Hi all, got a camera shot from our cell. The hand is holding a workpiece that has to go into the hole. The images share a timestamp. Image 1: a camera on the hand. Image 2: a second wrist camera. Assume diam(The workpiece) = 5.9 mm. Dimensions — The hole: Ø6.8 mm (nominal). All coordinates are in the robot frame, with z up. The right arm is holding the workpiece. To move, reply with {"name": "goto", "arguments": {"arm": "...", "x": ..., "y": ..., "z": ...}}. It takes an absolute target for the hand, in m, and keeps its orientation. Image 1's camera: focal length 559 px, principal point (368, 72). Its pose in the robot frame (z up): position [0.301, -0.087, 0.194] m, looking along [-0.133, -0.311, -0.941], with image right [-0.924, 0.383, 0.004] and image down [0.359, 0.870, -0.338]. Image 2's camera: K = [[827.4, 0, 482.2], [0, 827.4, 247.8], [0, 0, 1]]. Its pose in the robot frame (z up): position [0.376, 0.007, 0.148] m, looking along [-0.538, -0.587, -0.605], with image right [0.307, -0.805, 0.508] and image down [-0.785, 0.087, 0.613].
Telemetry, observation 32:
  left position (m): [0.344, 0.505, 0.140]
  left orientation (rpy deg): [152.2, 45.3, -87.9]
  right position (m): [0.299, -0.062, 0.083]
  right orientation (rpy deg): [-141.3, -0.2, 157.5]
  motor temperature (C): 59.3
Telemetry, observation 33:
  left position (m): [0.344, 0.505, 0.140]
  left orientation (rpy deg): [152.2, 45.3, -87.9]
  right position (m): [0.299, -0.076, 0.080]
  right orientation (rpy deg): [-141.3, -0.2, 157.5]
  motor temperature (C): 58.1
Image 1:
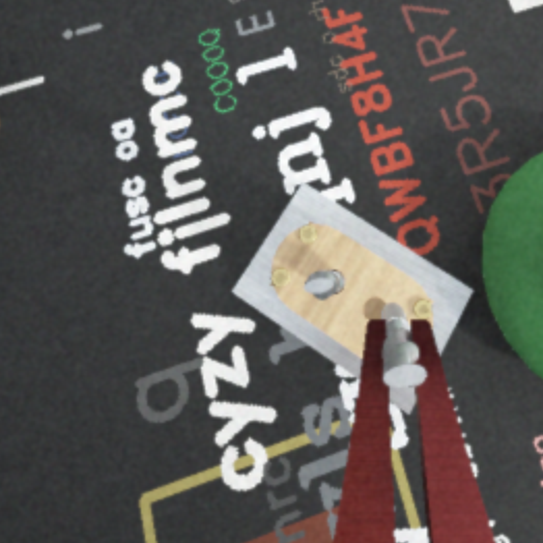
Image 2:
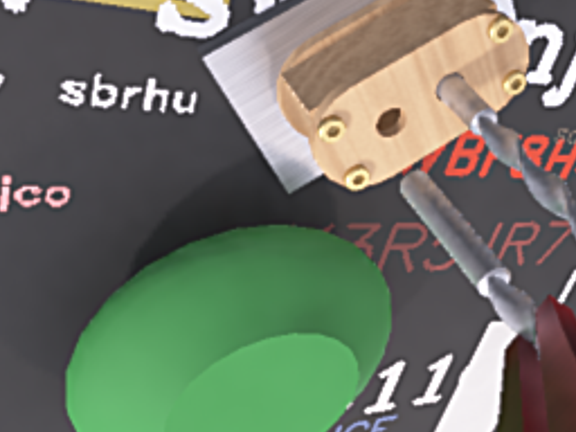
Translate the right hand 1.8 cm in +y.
{"name": "goto", "arguments": {"arm": "right", "x": 0.299, "y": -0.058, "z": 0.080}}
